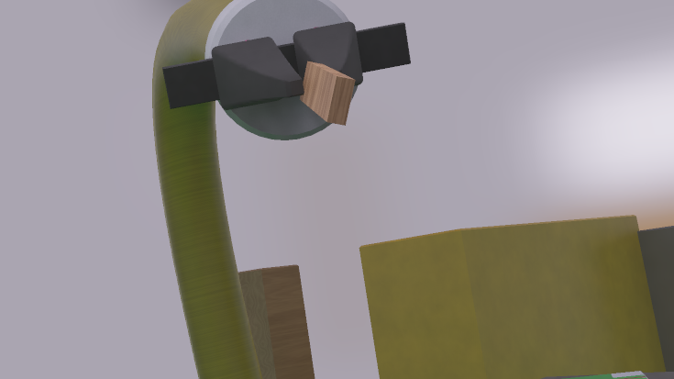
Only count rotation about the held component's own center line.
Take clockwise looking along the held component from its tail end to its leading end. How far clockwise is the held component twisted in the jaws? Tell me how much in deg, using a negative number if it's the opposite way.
-21
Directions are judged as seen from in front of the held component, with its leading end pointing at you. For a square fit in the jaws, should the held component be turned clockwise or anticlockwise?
Anticlockwise
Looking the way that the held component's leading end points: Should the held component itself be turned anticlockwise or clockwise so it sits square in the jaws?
Clockwise
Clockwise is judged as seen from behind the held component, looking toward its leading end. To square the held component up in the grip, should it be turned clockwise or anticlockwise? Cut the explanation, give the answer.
Clockwise
